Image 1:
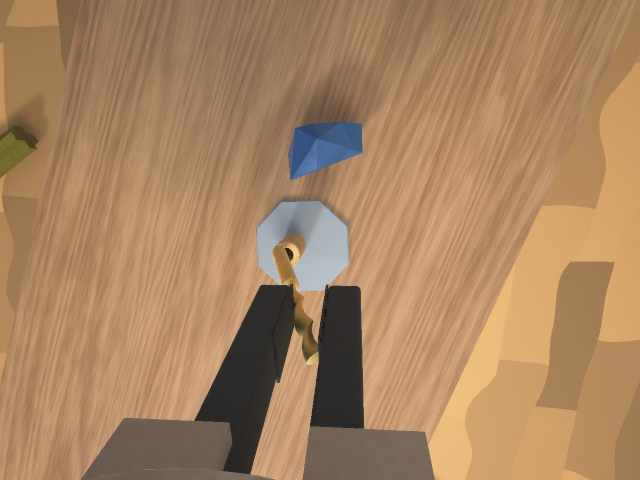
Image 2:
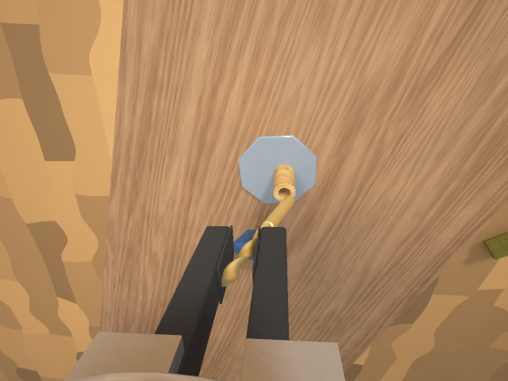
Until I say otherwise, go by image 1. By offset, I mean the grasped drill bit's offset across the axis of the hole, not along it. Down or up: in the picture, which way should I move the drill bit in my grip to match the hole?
down

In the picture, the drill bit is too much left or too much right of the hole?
Too much left

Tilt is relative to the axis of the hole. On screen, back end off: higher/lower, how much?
Lower, 11°

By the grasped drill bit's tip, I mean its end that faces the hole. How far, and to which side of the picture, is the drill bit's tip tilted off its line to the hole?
18° to the left
